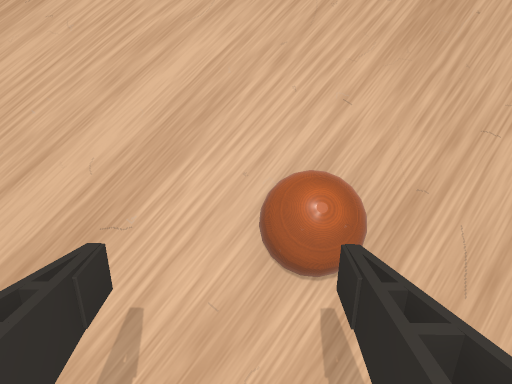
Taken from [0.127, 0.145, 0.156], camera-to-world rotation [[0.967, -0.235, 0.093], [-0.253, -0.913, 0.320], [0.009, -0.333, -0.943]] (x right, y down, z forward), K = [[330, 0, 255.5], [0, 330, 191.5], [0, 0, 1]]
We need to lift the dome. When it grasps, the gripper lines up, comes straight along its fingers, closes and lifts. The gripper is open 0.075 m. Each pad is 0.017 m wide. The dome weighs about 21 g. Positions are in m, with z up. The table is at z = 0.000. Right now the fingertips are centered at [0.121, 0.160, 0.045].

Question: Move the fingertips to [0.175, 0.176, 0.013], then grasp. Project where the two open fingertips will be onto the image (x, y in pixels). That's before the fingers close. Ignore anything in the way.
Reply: [255, 209] and [420, 210]

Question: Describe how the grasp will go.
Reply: It's held firmly, and lifts cleanly.

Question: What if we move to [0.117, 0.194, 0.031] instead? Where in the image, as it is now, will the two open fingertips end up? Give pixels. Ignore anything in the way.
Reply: [105, 188] and [293, 189]

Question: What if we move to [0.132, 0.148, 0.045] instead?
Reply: [147, 297] and [383, 297]

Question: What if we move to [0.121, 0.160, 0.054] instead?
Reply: [98, 263] and [344, 264]

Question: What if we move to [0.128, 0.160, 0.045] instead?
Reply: [129, 261] and [357, 262]

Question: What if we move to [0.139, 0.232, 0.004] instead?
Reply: [161, 130] and [305, 131]

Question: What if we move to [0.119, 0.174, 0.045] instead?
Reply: [98, 227] and [318, 228]
